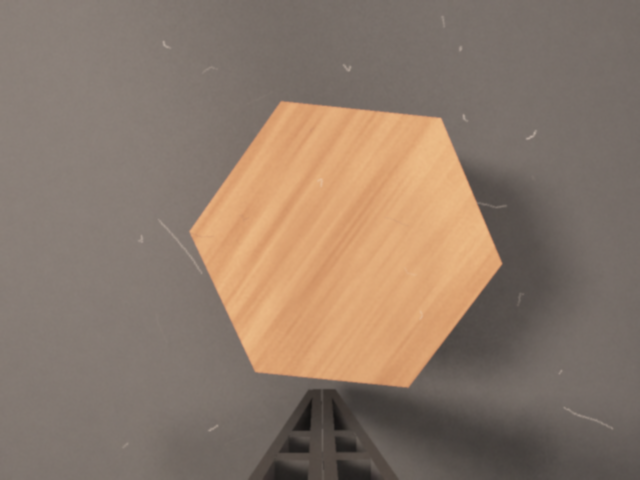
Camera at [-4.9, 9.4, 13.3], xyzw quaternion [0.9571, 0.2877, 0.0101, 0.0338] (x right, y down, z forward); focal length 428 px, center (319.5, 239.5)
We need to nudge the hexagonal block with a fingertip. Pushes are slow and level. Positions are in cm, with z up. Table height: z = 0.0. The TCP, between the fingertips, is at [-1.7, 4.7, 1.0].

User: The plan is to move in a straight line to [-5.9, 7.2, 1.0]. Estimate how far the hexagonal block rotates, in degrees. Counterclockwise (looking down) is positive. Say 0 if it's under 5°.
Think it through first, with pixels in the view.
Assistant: The push goes from [322, 402] to [248, 254].
In the view, it goes mostly up.
The center of mass is at [341, 241].
The push's line passes left of the center of mass.
Pushing up, left of the center of mass, turns it clockwise.
Answer: -35
